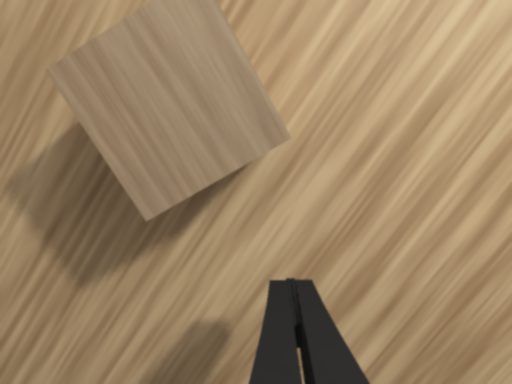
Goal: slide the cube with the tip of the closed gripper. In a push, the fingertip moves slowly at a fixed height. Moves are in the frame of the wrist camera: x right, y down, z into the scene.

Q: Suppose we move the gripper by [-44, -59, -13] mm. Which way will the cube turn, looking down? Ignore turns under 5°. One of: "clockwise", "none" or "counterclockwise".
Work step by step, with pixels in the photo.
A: The push goes from [289, 289] to [178, 145].
In the photo, it goes mostly up.
The center of mass is at [188, 108]. Projected to the push's height, it's at [179, 106].
The push's line passes left of the center of mass.
Pushing up, left of the center of mass, turns it clockwise.
Answer: clockwise

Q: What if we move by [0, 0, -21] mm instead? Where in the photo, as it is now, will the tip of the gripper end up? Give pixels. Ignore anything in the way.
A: [295, 306]

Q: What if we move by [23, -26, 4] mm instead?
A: [343, 226]

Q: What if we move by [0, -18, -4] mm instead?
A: [290, 246]

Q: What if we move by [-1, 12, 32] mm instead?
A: [281, 294]
